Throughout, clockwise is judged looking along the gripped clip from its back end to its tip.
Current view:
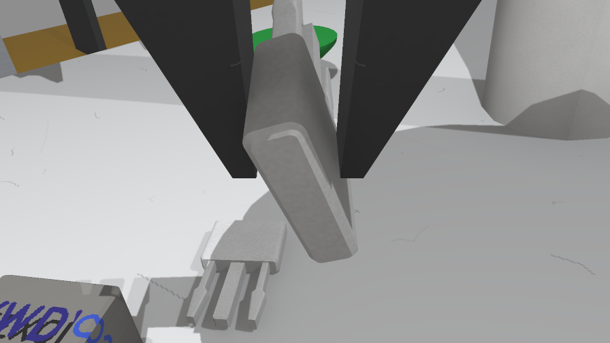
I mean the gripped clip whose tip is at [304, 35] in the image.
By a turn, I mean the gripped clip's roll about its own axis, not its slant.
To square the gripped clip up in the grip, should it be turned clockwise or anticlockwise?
clockwise

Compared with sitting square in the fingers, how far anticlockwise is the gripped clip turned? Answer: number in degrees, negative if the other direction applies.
19
